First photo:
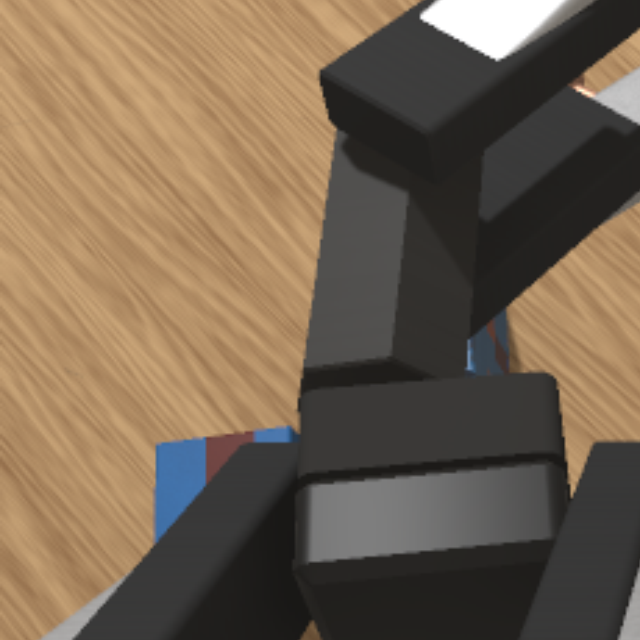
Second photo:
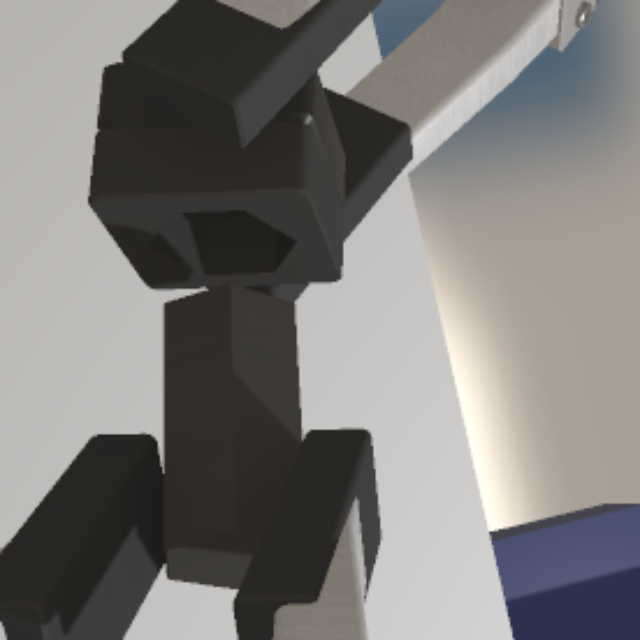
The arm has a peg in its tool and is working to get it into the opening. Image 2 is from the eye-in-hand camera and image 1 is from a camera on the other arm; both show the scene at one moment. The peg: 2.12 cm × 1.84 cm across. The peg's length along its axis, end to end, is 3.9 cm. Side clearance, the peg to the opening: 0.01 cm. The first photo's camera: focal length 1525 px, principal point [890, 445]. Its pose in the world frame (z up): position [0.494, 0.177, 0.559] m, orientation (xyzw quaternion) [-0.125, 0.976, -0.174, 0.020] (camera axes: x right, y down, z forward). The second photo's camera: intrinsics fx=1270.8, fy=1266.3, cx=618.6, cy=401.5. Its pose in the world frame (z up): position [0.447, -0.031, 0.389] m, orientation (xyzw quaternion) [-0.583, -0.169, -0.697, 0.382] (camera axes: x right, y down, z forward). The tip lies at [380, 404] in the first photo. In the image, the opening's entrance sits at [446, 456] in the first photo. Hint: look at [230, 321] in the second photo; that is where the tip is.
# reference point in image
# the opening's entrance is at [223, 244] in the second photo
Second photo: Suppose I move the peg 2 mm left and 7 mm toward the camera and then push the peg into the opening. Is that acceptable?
No. Tilt the peg's tail end 4° left and 8° away from the camera, pivoting on its tip. Roll it 16° clockwise, as seen from its tail end. Then make that move, and slide it straight in.

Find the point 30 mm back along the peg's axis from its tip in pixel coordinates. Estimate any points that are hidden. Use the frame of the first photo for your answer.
[401, 206]

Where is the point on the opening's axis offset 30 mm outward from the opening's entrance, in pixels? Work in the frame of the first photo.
[441, 266]

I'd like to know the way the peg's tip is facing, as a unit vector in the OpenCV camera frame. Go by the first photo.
[0.07, 0.87, -0.48]

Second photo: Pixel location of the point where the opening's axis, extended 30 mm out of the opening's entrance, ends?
[210, 433]

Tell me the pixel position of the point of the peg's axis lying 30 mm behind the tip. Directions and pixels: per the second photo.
[235, 501]

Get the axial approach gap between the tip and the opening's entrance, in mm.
9 mm

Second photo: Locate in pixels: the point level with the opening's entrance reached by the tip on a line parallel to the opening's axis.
[233, 268]

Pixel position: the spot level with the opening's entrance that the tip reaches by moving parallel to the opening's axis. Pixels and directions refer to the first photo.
[379, 464]

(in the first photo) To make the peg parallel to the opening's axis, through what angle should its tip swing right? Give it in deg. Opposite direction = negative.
5

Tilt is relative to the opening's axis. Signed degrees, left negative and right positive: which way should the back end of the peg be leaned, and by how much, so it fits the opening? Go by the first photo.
-5°
